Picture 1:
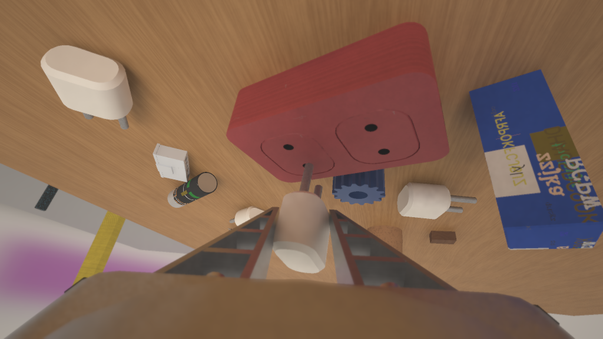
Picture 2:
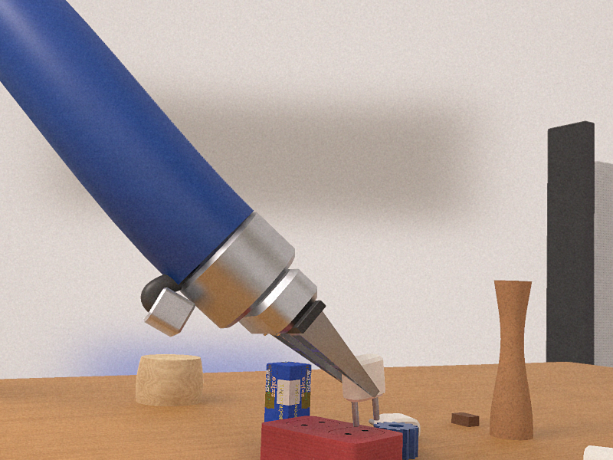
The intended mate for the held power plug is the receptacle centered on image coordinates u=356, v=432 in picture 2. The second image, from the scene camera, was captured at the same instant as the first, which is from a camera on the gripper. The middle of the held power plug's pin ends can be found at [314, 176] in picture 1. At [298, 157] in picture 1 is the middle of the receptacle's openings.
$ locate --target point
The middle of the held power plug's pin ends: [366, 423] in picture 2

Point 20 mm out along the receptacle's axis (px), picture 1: [293, 193]
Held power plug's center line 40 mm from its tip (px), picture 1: [300, 248]
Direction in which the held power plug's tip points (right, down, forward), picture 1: [0.20, -0.78, 0.59]
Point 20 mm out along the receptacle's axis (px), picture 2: [357, 402]
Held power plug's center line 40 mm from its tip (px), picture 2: [362, 366]
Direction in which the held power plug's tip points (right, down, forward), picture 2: [0.07, 1.00, 0.03]
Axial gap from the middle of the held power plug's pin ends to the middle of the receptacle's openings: 4.3 mm
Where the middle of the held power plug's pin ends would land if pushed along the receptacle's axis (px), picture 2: [366, 429]
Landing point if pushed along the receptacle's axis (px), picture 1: [315, 169]

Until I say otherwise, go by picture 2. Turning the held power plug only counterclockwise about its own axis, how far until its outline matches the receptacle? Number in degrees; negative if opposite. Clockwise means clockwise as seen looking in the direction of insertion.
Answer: 11.1

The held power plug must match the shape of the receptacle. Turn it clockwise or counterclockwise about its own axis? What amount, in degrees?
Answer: Counterclockwise, 11.1°

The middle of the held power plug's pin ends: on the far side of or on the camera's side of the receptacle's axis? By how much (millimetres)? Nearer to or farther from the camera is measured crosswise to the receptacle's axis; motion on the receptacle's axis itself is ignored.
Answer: Far side, 12.5 mm

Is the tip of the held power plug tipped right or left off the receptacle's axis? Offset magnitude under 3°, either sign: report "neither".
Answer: Right

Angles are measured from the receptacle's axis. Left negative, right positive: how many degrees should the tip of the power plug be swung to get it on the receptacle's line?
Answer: -5.8°

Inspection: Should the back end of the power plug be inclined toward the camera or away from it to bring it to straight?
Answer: The back end should be inclined 7.3° away from the camera.

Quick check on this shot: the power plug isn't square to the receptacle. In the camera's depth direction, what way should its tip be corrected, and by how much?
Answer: Toward the camera, 7.3°

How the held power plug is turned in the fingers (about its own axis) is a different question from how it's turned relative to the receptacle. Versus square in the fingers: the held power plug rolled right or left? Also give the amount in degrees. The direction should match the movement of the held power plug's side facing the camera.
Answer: Right, 18.1°

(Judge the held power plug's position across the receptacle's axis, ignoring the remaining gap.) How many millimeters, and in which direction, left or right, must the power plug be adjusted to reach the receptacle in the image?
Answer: 6.7 mm, left

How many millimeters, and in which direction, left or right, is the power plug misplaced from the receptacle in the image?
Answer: 6.7 mm, right
